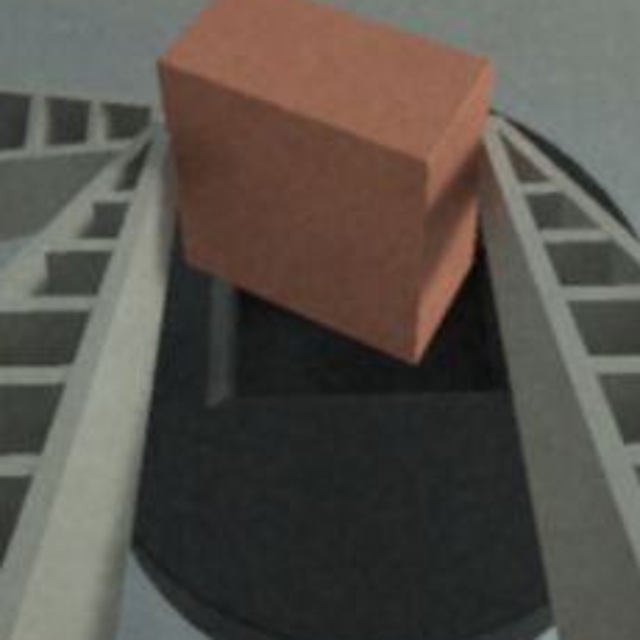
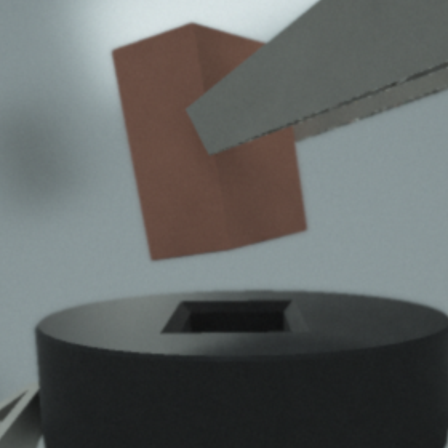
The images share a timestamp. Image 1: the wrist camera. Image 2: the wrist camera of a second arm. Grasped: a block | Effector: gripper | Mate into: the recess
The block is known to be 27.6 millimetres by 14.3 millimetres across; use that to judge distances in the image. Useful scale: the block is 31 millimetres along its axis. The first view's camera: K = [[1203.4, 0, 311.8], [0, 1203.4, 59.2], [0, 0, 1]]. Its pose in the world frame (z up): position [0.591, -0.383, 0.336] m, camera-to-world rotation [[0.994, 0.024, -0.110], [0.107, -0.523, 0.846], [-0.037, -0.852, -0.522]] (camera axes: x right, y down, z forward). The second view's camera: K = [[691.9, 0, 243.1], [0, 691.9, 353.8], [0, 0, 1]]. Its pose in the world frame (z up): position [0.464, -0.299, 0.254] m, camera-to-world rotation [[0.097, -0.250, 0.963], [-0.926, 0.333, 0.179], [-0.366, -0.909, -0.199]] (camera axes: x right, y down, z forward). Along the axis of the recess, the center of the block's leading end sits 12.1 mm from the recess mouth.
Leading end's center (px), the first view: [328, 264]
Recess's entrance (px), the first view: [362, 312]
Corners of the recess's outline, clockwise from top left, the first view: [230, 246], [489, 240], [506, 384], [225, 390]
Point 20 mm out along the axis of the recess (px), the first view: [362, 227]
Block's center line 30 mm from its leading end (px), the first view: [324, 66]
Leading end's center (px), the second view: [235, 245]
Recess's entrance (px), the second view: [236, 314]
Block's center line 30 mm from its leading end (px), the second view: [203, 53]
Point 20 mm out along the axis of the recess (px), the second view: [234, 196]
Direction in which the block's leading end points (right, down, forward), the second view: [0.16, 0.97, 0.20]
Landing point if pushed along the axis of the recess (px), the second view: [236, 317]
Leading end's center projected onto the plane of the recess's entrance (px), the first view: [330, 313]
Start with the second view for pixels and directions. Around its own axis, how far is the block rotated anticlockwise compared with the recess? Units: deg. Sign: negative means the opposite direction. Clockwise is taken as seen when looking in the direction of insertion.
-29
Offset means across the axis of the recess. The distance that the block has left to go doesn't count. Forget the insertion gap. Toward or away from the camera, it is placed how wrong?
Too much toward the camera
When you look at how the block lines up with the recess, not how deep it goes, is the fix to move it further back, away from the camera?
Yes
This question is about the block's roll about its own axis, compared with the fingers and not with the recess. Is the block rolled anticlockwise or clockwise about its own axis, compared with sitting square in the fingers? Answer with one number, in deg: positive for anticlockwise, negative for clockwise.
-29
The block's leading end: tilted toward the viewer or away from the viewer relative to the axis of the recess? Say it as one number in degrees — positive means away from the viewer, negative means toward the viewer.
-1
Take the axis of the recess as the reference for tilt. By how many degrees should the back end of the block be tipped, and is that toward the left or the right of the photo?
9°, toward the right.
